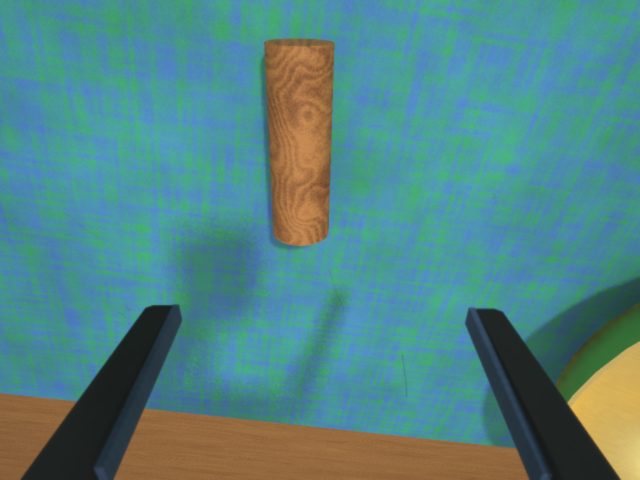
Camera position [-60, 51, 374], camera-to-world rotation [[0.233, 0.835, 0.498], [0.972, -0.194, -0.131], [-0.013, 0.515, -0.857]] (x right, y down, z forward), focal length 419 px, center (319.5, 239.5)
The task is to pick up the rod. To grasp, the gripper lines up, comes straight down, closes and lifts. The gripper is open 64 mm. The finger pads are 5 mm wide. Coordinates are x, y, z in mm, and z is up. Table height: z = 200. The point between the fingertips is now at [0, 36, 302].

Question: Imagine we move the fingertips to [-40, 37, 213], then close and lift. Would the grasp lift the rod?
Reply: Yes

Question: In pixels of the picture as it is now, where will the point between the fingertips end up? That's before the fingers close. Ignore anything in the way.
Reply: [300, 62]

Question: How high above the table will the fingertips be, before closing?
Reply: 13 mm

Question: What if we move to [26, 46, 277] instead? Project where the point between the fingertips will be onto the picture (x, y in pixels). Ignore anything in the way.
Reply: [376, 319]

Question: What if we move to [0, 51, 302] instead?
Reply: [391, 301]

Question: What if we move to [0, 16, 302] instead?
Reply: [236, 328]

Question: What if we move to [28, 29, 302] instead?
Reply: [322, 397]
